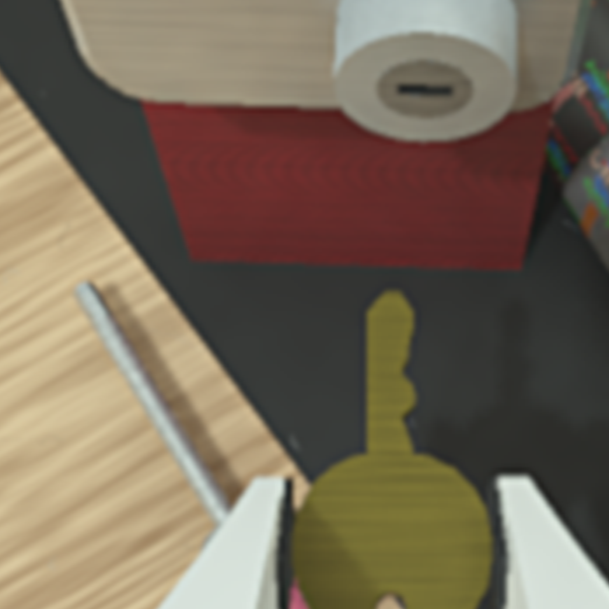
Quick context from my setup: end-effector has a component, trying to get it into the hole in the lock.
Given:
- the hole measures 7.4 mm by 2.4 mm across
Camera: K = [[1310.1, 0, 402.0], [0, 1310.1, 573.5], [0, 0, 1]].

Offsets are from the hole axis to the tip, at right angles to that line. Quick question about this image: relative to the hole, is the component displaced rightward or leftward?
It's displaced leftward.

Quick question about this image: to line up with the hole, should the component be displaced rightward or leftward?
It should be displaced rightward.

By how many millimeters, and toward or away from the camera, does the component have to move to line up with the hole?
18.3 mm toward the camera.

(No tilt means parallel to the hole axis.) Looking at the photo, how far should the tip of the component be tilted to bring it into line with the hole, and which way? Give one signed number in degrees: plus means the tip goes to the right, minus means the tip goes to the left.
2°

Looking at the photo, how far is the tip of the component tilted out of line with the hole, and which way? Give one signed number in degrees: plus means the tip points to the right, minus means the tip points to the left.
-2°
